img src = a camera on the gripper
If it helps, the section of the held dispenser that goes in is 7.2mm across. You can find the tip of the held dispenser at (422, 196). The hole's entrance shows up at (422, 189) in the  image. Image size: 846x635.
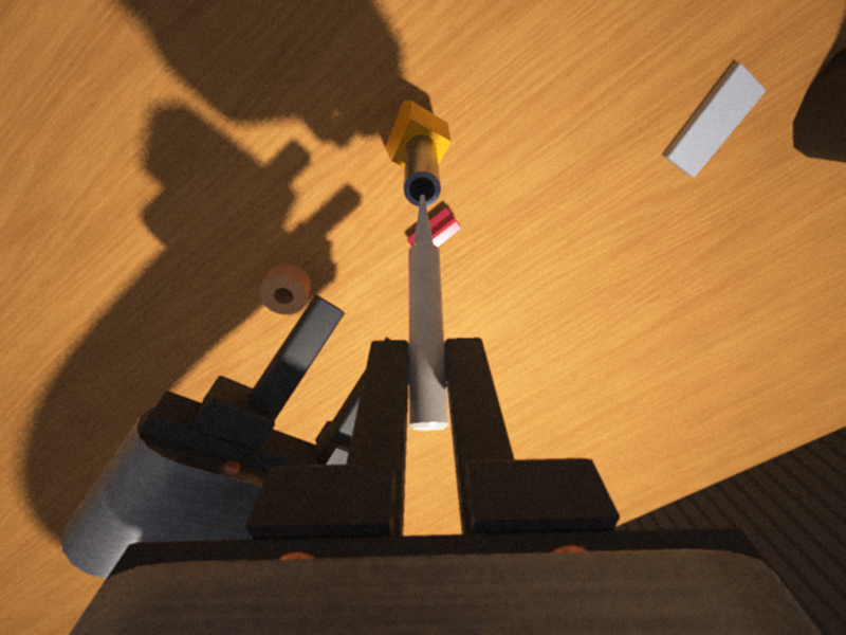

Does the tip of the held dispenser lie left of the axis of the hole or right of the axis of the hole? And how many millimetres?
0 mm

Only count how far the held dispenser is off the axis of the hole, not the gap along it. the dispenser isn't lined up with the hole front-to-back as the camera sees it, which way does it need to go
back, away from the camera

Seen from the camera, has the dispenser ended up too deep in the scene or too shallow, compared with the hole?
Too shallow

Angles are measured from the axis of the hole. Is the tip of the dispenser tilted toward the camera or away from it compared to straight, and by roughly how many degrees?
Toward the camera, 17°

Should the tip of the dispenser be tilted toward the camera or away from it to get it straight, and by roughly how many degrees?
Away from the camera, 17°
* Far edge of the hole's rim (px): (422, 201)
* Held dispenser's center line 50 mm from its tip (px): (426, 322)
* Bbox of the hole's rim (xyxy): [409, 177, 435, 201]
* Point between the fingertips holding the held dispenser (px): (426, 351)
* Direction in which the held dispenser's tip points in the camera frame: [-0.02, -0.92, 0.40]
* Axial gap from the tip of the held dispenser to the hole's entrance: 6 mm
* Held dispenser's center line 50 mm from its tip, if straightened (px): (425, 293)
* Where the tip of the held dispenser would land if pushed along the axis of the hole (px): (422, 187)
